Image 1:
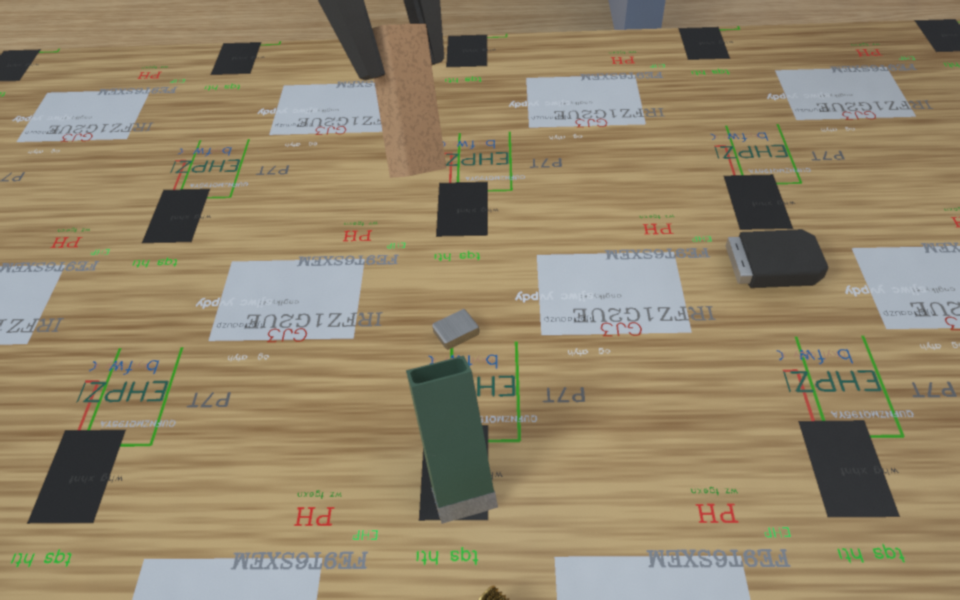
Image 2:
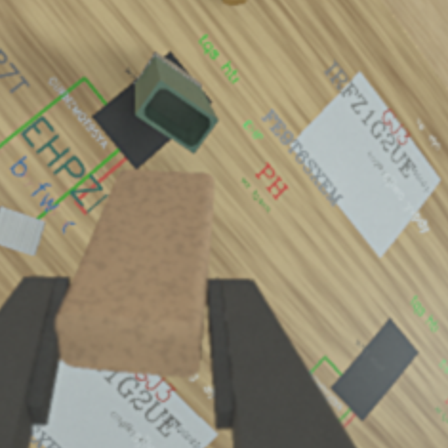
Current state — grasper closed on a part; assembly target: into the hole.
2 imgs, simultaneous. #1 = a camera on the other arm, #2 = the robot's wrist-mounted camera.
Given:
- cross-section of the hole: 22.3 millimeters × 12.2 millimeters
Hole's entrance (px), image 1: [438, 370]
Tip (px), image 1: [418, 172]
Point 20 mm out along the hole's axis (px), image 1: [429, 327]
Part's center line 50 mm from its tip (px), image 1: [396, 29]
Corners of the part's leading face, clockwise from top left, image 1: [387, 178], [428, 169], [449, 167], [407, 176]
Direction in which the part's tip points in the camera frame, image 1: [0.14, 0.96, 0.24]
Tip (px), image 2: [165, 194]
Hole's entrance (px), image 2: [177, 117]
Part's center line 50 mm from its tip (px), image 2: [128, 343]
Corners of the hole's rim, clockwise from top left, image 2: [161, 84], [214, 121], [193, 149], [140, 113]
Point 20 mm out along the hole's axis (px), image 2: [181, 132]
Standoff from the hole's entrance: 80.3 mm
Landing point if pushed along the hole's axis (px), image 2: [154, 111]
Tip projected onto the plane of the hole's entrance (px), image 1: [455, 363]

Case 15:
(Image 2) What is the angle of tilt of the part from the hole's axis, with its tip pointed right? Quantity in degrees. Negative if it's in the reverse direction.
8.8

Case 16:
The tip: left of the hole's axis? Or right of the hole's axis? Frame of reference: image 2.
Left

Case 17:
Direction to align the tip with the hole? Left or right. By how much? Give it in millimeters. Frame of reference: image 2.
Right, 7.9 mm

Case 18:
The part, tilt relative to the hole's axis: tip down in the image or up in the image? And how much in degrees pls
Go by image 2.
Up, 6.2°

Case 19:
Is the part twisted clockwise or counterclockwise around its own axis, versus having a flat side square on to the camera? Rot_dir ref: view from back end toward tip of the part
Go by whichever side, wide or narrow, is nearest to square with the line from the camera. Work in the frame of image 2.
Counterclockwise

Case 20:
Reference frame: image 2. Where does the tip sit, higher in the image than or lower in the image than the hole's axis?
Higher

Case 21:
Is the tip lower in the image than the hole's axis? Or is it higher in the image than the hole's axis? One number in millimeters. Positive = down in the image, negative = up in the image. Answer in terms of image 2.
-2.3

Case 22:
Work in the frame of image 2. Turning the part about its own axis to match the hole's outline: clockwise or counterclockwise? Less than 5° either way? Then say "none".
Clockwise

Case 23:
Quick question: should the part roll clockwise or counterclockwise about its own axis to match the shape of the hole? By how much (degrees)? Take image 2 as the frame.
Clockwise, 35.3°
